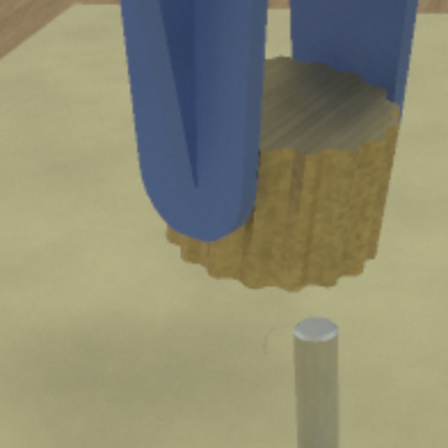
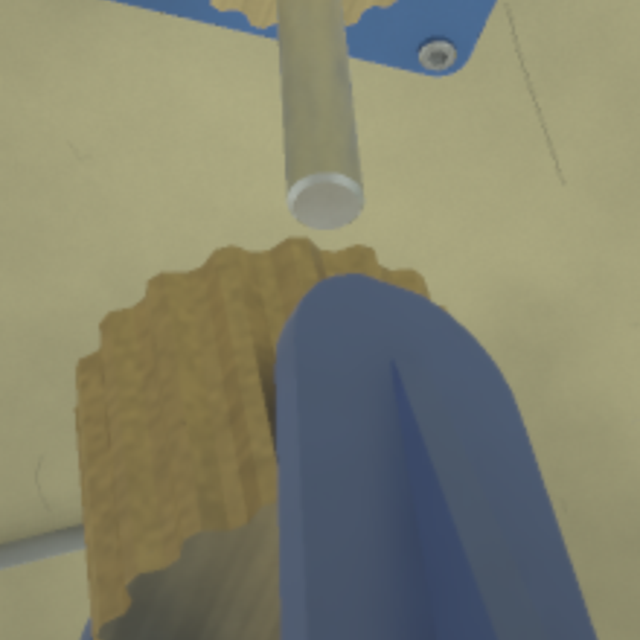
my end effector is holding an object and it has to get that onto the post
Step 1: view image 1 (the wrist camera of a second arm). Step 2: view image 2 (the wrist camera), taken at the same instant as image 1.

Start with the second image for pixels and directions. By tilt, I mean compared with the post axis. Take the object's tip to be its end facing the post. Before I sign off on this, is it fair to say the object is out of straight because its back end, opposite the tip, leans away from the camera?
Yes
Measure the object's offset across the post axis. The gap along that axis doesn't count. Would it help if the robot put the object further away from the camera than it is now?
No
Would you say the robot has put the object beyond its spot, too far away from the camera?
Yes
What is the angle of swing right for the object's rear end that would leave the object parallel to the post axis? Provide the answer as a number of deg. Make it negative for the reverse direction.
-9
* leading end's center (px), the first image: [271, 232]
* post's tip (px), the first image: [315, 326]
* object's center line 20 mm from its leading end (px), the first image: [285, 114]
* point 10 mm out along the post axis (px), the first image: [314, 273]
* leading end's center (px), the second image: [265, 373]
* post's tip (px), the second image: [326, 206]
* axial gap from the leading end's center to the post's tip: 17.8 mm
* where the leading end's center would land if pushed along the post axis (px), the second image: [260, 218]
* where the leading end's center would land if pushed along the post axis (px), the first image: [276, 329]
